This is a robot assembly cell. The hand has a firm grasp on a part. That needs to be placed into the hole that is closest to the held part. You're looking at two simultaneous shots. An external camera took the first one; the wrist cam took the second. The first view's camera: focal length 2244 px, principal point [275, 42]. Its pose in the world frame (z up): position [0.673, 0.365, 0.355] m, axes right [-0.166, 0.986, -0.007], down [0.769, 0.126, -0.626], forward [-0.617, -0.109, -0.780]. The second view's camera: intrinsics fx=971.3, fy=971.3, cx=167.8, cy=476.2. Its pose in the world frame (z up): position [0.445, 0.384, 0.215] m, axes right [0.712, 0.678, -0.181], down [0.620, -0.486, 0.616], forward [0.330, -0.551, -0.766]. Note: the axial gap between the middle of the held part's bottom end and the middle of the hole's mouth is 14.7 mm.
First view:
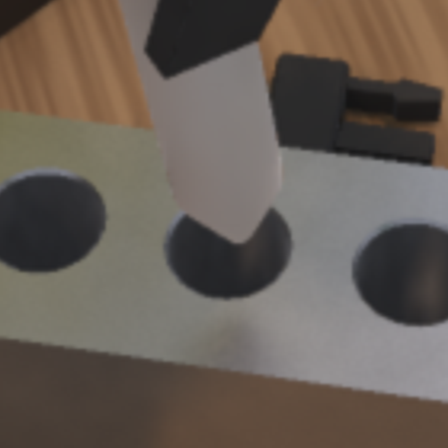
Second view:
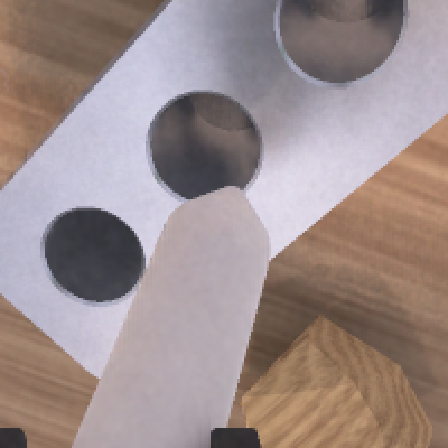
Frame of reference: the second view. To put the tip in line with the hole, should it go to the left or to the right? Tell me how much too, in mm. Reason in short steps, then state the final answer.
Tip at [232, 197], hole at [204, 151]
Gap along the axis ≈ 14.7 mm
Pushed straight in, it lands at [242, 165]
Its miss has a component of 41.3 px to the right
Scale that way ≈ 5.57 px/mm
Offset = 41.3 / 5.57 = 7.4 mm
=> Left, 7.4 mm
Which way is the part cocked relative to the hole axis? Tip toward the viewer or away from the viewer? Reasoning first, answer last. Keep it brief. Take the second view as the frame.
If it were straight, the part would be seen about 24° from end-on
It's seen about 30° from end-on
Its rear end leans 30 - 24 = 6° away from the viewer, so its tip points toward the viewer
=> Toward
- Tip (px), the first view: [239, 231]
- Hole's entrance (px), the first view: [228, 245]
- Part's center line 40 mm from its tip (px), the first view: [204, 85]
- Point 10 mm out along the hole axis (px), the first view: [226, 211]
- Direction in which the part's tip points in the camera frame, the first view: [0.11, 0.60, 0.79]
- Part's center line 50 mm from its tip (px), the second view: [169, 383]
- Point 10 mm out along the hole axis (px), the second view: [195, 172]
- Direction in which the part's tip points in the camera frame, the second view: [0.21, -0.69, 0.69]
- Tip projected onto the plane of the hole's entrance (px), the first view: [241, 281]
